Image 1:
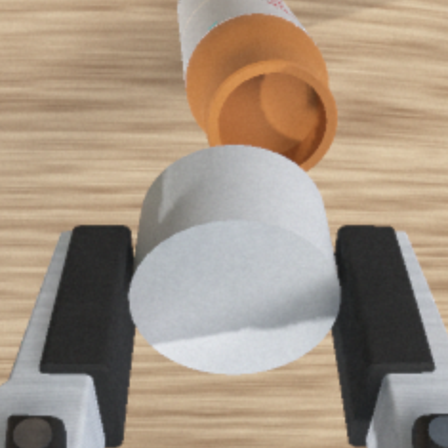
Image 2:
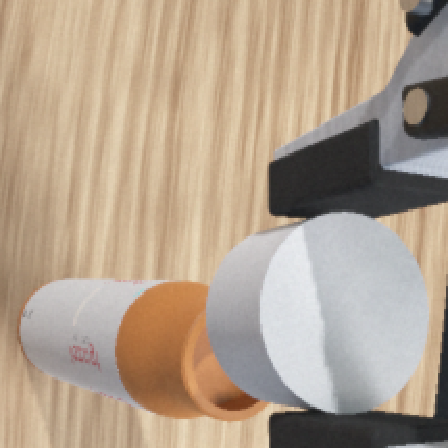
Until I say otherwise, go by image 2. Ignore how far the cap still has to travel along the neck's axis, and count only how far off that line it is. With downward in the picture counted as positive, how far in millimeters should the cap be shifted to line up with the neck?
+10 mm
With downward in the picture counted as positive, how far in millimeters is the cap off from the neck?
-10 mm
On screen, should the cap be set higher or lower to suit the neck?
lower
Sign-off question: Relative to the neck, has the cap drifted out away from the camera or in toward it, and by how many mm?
In toward the camera, 8 mm
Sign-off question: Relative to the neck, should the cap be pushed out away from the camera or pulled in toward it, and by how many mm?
Out away from the camera, 8 mm
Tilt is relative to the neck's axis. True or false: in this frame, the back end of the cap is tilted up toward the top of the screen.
True
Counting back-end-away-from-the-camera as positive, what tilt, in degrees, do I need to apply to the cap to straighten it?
7 degrees
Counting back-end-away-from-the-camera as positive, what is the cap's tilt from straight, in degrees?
-7 degrees
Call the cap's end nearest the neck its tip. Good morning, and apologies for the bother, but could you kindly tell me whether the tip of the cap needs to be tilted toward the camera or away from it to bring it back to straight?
Toward
